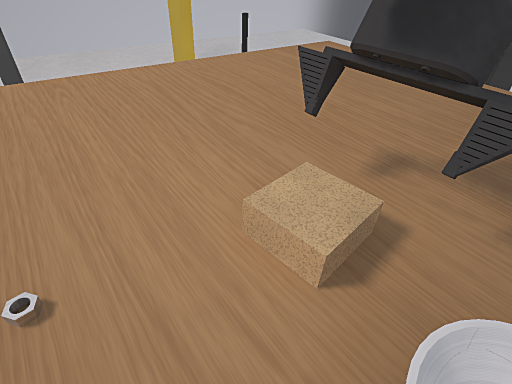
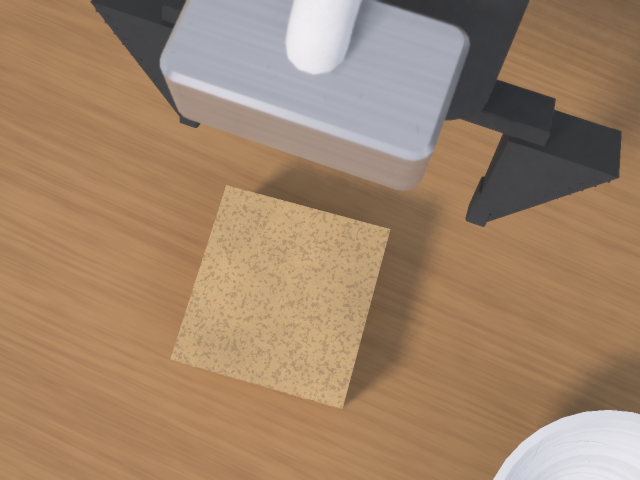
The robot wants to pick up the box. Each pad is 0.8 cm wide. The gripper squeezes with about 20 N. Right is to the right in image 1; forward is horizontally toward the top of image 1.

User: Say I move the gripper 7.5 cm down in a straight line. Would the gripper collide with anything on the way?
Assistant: Yes
